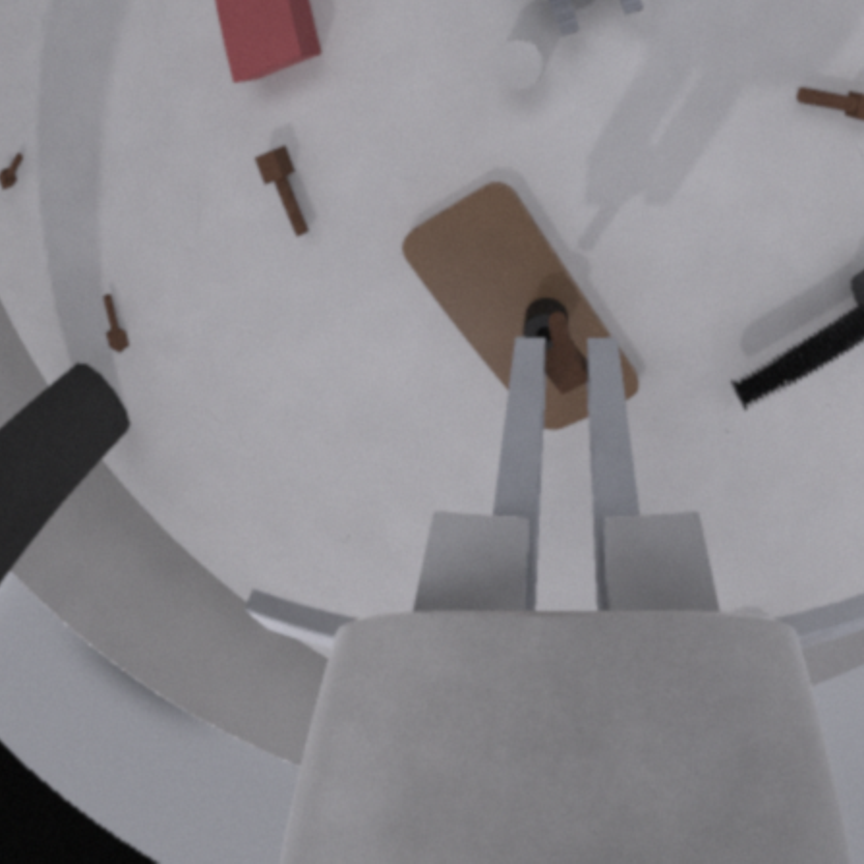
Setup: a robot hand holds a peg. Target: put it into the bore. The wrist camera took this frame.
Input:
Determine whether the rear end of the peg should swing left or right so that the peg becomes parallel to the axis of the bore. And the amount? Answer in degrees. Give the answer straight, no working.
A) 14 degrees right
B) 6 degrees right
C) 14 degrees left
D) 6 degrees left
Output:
D
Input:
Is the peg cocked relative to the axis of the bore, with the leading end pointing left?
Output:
yes
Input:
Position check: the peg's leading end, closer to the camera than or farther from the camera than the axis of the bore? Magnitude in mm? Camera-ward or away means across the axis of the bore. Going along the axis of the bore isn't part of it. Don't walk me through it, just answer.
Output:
8.3 mm closer
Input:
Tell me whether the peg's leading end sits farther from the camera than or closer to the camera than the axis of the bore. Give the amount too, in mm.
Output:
8.3 mm closer
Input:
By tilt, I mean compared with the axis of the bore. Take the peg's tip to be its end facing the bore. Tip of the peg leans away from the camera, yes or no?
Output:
Yes
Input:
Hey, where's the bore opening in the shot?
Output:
[545, 334]
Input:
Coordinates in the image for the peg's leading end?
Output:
[557, 319]
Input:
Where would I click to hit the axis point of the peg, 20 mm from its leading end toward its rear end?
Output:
[563, 349]
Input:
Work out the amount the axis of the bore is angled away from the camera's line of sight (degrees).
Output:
33
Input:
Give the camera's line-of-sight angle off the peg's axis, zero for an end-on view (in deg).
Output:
29
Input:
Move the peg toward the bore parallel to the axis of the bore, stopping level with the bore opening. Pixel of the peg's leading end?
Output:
[557, 315]
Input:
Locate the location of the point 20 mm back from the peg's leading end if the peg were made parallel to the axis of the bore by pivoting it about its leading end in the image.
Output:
[556, 351]
